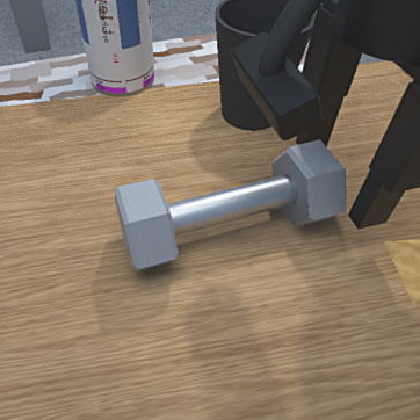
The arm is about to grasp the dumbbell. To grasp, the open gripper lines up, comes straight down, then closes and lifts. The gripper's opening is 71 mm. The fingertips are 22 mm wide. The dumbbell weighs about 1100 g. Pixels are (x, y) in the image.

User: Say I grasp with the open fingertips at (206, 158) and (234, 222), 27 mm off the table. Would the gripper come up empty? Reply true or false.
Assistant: false
